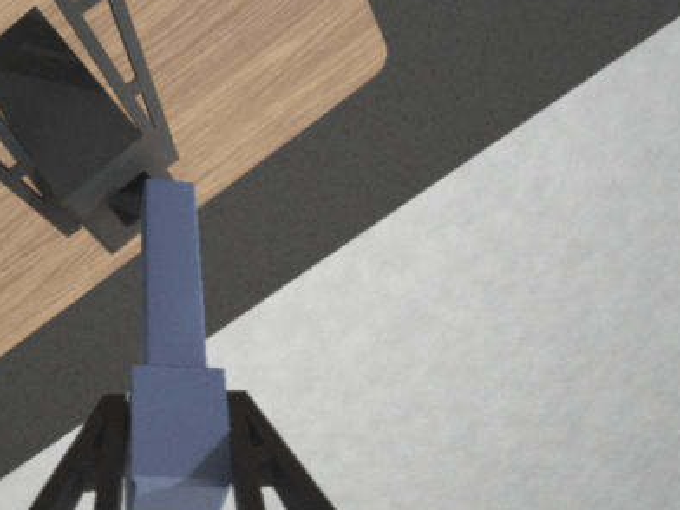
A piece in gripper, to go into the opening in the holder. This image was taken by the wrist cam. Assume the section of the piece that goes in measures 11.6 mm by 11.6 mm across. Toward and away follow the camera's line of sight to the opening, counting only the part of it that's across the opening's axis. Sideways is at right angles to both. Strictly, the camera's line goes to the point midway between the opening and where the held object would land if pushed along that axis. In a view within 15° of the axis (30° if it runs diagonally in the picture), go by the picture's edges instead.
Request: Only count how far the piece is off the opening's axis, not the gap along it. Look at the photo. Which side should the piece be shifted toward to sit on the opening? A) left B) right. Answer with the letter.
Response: A
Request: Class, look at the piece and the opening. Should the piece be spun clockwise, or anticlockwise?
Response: anticlockwise
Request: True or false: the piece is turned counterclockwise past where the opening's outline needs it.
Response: False
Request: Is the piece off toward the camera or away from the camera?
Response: toward the camera
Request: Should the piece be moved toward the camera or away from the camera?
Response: away from the camera
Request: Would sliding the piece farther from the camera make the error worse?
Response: No
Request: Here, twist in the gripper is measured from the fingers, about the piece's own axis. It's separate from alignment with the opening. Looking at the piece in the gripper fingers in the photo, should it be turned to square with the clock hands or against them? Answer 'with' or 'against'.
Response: against
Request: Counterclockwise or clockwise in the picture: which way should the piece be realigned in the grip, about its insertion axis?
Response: counterclockwise
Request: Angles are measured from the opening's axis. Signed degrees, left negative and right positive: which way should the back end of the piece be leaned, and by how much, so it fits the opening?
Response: +23°
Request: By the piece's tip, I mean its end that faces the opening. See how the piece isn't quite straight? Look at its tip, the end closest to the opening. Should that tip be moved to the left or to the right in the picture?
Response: Left
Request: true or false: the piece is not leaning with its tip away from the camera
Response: false
